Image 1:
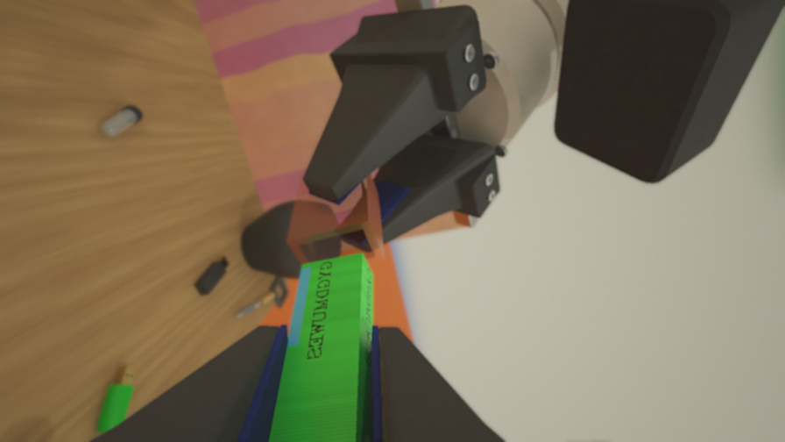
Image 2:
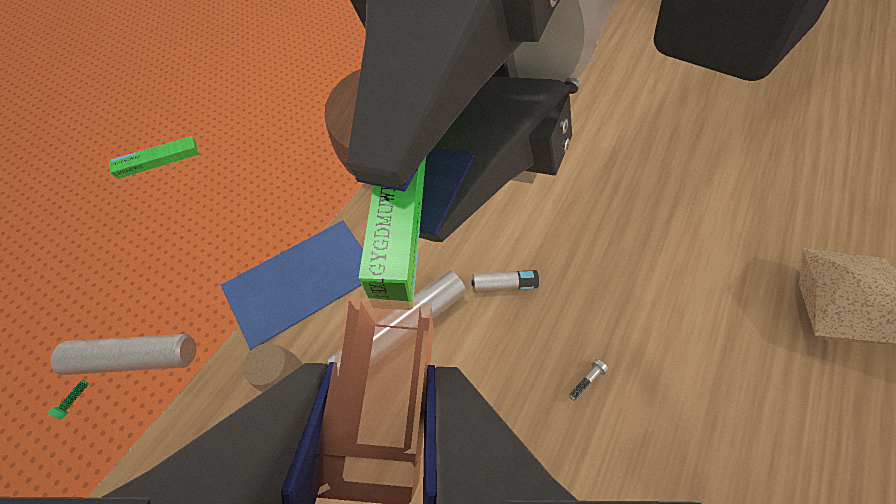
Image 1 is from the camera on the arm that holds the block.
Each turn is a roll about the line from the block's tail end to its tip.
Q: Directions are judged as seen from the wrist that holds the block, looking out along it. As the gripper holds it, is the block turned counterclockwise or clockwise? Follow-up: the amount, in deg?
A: 19° counterclockwise

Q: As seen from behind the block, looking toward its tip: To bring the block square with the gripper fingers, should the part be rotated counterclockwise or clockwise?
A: clockwise

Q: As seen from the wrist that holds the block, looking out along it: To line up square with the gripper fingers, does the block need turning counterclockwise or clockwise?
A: clockwise

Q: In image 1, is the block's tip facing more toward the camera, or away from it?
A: away

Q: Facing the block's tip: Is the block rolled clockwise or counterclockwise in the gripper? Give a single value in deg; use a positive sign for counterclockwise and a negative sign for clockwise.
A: -19
